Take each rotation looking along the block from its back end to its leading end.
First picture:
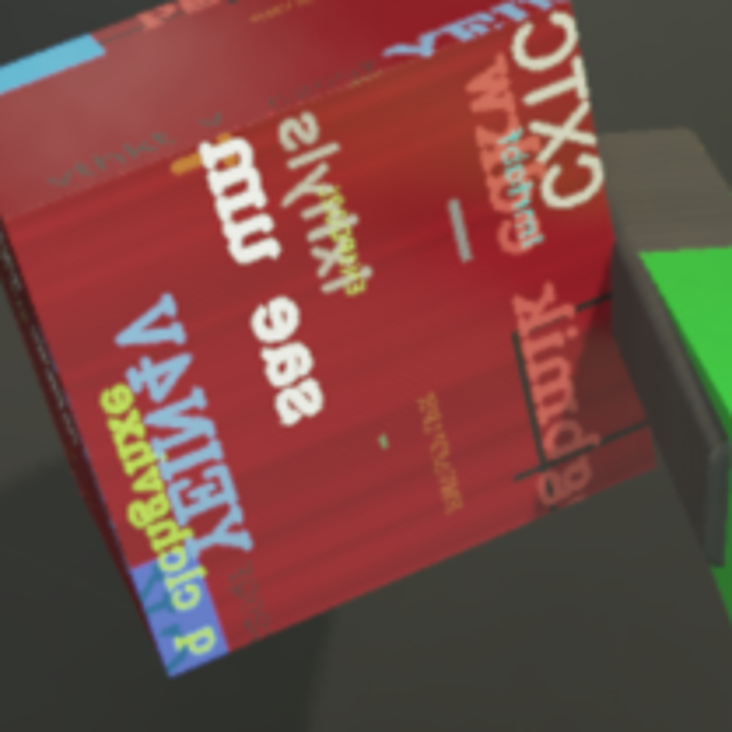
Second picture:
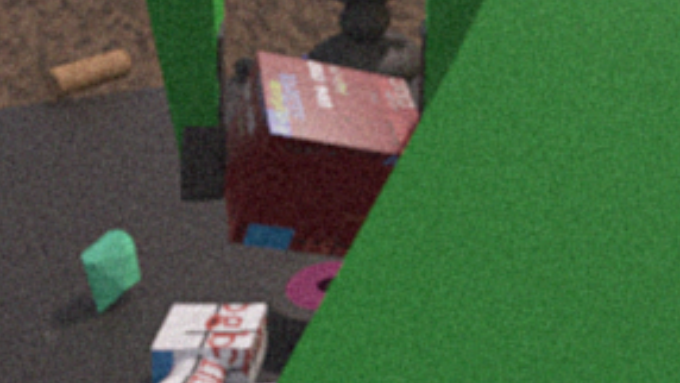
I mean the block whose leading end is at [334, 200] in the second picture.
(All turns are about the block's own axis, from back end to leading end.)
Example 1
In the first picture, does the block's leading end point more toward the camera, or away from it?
away
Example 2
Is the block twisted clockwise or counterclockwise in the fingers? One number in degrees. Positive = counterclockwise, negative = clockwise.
19
